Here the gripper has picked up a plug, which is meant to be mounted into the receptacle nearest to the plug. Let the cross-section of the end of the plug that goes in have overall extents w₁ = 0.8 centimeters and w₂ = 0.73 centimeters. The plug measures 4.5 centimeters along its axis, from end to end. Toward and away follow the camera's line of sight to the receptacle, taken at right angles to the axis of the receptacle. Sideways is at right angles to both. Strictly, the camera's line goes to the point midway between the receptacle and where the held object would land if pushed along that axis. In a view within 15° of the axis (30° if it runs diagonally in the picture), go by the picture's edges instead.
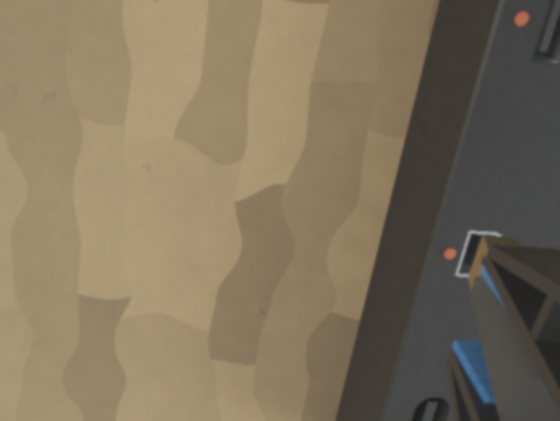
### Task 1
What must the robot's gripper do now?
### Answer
Tilt the plug's tail end 10.4° up in the image and 9.2° farther from the camera, pivoting on its tip. Shift the plug 1.2 mm down in the image and 10.8 mm farther from the camera. Then guide it straight in.
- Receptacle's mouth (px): [483, 254]
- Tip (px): [497, 258]
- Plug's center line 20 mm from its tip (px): [517, 315]
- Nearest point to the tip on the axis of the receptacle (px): [529, 301]
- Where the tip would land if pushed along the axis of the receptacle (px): [454, 216]
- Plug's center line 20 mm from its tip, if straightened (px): [552, 312]
